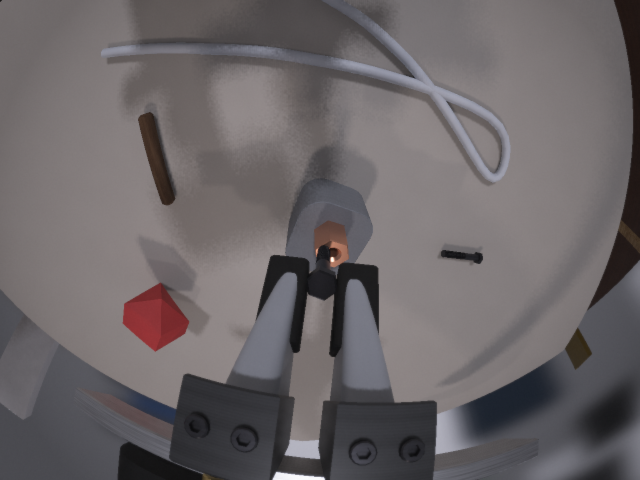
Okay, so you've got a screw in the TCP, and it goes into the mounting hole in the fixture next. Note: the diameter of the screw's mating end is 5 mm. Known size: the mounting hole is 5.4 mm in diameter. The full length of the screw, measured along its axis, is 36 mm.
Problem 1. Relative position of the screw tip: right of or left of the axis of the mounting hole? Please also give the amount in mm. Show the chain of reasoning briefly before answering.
Tip at [323, 250], mounting hole at [332, 254]
Gap along the axis ≈ 1.1 mm
Pushed straight in, it lands at [323, 249]
Its miss has a component of 7.9 px left
Scale that way ≈ 2.48 px/mm
Offset = 7.9 / 2.48 = 3.2 mm
Final answer: Left, 3.2 mm

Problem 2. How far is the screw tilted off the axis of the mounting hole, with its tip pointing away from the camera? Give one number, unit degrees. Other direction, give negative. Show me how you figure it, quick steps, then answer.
If it were straight, the screw would be seen about 40° from end-on
It's seen about 15° from end-on
Its back end leans 40 - 15 = 25° towards the camera, so its tip points away from the camera
Final answer: 25

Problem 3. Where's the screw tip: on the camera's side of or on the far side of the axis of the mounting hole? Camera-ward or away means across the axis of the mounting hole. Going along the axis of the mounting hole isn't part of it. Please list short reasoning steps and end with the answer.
Tip at [323, 250], mounting hole at [332, 254]
Gap along the axis ≈ 1.1 mm
Pushed straight in, it lands at [323, 249]
Its miss has a component of 6.2 px towards the camera
Scale that way ≈ 1.89 px/mm
Offset = 6.2 / 1.89 = 3.3 mm
Final answer: Camera's side
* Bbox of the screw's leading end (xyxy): [317, 244, 330, 256]
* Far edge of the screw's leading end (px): [324, 256]
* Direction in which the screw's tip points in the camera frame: [0.03, -0.22, 0.97]
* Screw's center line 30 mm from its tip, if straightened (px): [328, 313]
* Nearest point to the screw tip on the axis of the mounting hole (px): [332, 256]
